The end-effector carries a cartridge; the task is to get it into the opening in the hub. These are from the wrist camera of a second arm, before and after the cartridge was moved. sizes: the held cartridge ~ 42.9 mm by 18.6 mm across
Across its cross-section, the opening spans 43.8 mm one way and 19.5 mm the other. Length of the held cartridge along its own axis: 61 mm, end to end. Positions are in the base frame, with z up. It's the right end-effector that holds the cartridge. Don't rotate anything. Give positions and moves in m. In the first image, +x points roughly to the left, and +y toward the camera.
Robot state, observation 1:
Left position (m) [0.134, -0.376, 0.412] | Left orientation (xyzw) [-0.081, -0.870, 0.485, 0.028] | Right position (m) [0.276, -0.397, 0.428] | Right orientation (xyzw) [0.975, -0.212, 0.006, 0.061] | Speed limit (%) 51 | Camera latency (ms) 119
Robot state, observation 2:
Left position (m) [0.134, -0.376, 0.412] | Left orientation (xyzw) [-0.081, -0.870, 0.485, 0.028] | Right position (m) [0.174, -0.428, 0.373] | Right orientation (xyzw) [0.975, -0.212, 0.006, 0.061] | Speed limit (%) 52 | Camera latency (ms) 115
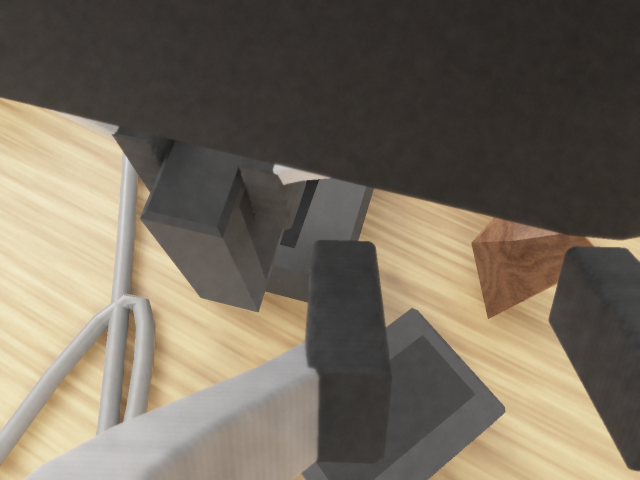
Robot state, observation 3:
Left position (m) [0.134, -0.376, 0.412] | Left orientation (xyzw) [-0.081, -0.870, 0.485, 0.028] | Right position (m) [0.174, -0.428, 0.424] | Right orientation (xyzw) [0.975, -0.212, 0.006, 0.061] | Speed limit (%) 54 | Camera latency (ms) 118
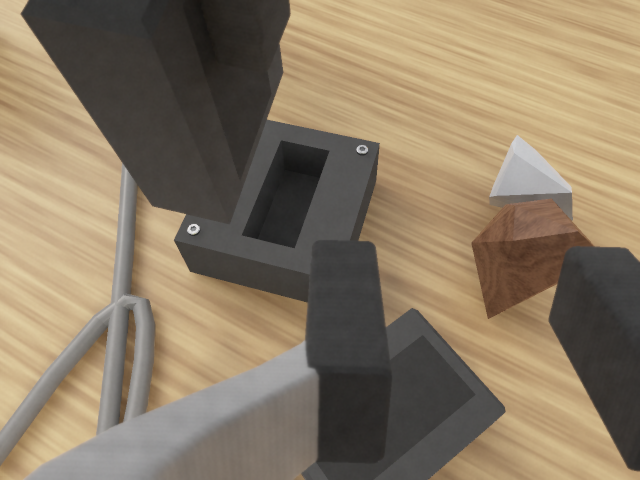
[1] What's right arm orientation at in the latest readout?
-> [0.975, -0.212, 0.006, 0.061]
